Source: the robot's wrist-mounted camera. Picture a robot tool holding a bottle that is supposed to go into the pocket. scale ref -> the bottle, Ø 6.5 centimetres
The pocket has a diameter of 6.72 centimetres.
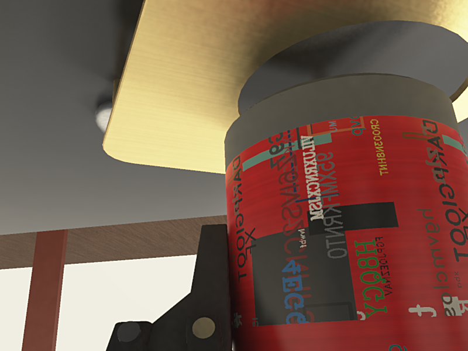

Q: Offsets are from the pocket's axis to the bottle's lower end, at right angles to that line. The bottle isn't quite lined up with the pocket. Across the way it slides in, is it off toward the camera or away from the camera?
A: away
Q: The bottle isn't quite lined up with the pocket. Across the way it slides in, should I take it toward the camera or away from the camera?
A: toward
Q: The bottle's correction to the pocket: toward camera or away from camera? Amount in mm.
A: Toward camera, 1.8 mm.
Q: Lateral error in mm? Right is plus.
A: -6.5 mm
